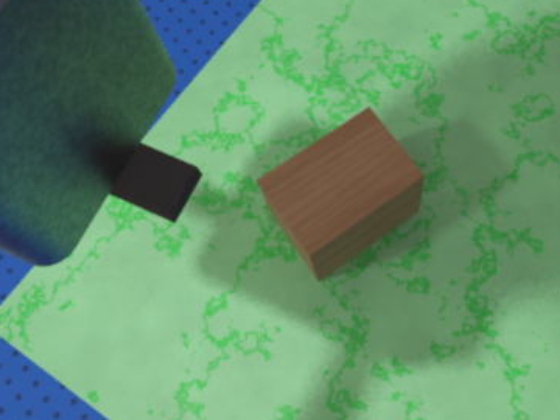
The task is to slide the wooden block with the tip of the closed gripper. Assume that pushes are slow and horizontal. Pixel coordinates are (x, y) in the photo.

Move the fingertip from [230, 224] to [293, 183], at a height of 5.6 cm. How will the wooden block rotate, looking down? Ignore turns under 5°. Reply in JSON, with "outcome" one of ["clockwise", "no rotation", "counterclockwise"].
{"outcome": "clockwise"}
